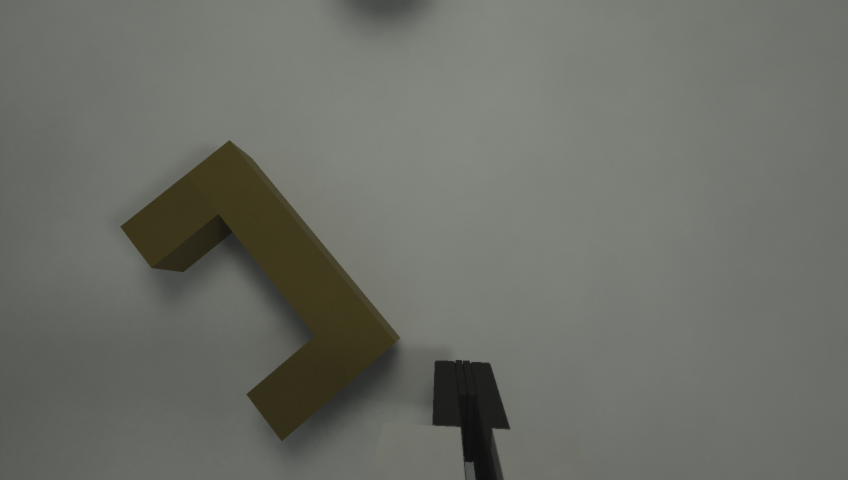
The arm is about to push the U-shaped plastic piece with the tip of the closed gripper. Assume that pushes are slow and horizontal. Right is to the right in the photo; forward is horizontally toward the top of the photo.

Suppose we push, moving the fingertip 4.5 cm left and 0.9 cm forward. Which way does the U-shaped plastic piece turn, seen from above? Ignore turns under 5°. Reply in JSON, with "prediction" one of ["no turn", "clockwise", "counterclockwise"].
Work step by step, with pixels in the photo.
The push goes from [461, 389] to [331, 361].
In the photo, it goes mostly left.
The center of mass is at [276, 274].
The push's line passes below the center of mass.
Pushing left, below the center of mass, turns it clockwise.
Answer: {"prediction": "clockwise"}

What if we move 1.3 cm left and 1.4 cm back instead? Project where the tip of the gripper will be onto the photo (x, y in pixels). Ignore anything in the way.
[423, 430]

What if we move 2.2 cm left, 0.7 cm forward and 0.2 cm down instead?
[397, 365]

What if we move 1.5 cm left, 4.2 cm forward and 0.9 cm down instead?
[418, 270]
